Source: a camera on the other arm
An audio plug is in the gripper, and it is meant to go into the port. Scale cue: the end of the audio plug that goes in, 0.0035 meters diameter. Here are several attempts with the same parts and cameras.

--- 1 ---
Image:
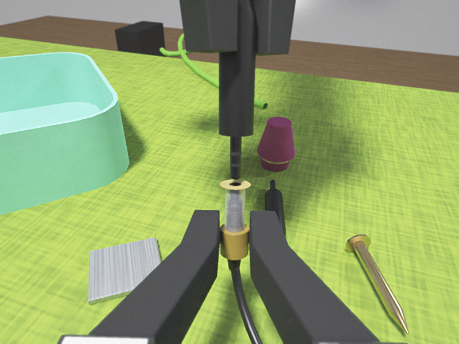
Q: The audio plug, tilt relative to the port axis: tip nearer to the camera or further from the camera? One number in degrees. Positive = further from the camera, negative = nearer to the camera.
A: 0

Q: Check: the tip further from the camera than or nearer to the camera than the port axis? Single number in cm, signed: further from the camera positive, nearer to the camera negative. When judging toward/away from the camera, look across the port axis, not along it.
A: 0.0

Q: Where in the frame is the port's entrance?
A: (235, 184)

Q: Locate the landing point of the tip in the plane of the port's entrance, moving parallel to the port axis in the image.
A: (235, 184)

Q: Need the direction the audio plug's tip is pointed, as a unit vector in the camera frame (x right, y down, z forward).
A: [-0.01, 0.96, 0.29]

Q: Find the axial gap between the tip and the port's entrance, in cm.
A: 0.2

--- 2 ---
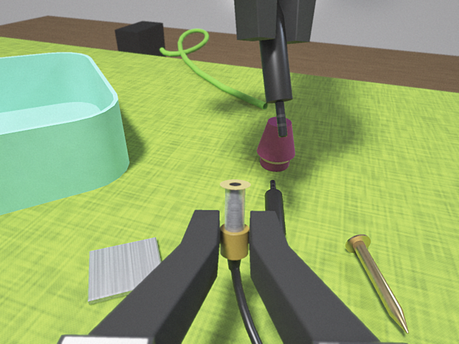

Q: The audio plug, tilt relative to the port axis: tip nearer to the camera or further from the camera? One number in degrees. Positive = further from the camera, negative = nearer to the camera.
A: -11

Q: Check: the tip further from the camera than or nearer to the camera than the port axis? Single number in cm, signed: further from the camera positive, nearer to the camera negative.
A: 3.1

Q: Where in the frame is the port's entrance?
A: (235, 184)

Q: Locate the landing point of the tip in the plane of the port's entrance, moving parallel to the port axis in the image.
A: (281, 161)

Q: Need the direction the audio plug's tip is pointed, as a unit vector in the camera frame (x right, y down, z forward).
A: [0.12, 0.99, 0.08]

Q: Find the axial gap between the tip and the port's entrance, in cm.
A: 1.0

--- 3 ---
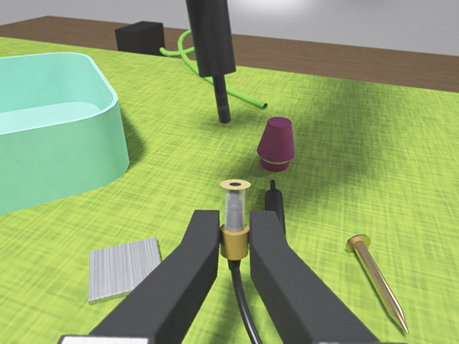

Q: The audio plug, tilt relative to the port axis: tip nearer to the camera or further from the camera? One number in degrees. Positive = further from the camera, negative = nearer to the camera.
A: 8

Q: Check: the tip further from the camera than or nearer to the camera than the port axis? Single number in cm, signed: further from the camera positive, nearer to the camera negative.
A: -0.1

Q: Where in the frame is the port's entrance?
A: (235, 184)

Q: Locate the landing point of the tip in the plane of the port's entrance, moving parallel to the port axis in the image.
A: (225, 185)

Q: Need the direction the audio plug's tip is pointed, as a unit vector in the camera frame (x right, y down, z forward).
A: [0.15, 0.90, 0.41]

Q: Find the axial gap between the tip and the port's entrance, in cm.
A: 1.9

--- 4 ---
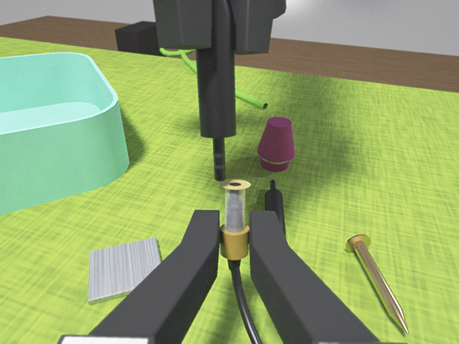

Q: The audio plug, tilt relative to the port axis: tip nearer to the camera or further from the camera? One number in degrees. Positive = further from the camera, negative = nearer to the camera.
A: 2

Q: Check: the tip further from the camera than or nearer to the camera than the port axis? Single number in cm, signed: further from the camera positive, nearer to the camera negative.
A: -0.3

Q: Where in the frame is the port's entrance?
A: (235, 184)

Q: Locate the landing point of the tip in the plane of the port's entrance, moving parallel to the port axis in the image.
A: (220, 187)

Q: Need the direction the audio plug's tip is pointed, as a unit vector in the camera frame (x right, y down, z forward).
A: [0.03, 0.95, 0.31]

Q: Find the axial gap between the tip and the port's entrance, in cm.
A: 0.2

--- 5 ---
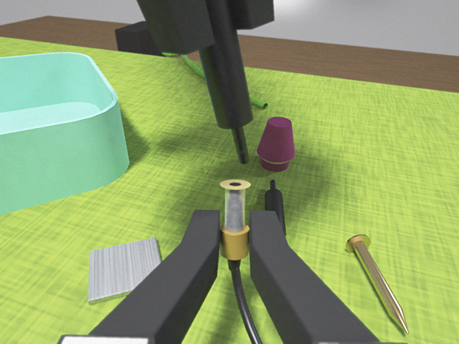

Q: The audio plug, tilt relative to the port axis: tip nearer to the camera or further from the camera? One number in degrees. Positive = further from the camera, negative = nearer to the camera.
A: 17

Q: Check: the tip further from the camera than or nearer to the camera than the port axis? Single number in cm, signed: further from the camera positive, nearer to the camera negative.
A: -0.1

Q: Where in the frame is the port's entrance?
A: (235, 184)

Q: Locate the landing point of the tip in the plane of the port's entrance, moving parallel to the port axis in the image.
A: (244, 185)

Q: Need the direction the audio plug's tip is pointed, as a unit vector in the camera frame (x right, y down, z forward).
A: [0.21, 0.82, 0.53]

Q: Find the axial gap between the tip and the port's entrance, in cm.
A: 0.7

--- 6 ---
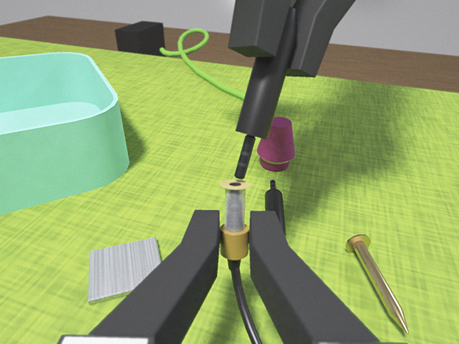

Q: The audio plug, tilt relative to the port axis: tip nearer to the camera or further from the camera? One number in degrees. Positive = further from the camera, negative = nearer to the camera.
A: -10

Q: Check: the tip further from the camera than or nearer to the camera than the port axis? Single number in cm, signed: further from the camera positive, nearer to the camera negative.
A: 0.2

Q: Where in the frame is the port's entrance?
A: (235, 184)

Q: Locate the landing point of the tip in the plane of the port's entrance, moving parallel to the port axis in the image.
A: (238, 182)

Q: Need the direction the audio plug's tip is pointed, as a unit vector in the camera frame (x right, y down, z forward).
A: [-0.27, 0.96, 0.12]

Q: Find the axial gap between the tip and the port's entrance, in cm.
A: 0.1

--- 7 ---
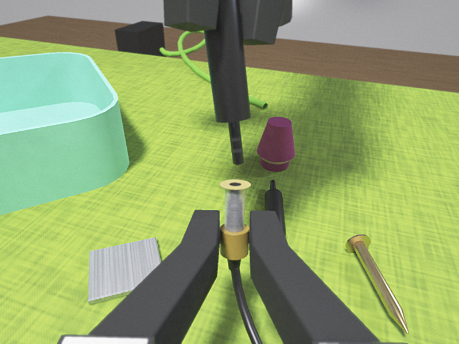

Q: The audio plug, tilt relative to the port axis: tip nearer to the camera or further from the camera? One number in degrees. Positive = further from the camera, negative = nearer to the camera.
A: 2

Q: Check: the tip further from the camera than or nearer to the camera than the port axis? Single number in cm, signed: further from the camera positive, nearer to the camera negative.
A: 0.1

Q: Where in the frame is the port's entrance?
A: (235, 184)

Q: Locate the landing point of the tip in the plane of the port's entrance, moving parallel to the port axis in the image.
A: (238, 183)

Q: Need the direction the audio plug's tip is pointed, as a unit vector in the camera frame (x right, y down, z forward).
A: [0.12, 0.94, 0.32]

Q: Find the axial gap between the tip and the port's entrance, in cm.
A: 0.6

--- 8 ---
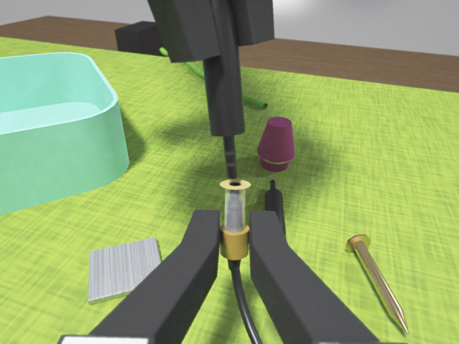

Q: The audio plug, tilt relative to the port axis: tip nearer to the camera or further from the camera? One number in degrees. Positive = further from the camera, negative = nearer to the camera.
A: 0

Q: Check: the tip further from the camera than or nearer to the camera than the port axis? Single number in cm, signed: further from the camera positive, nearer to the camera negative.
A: -0.1

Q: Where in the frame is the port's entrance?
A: (235, 184)

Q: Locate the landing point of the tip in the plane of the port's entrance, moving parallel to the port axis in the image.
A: (232, 185)

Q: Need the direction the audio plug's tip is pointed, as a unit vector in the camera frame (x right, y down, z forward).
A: [0.09, 0.95, 0.29]

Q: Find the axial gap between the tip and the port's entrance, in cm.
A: 0.2
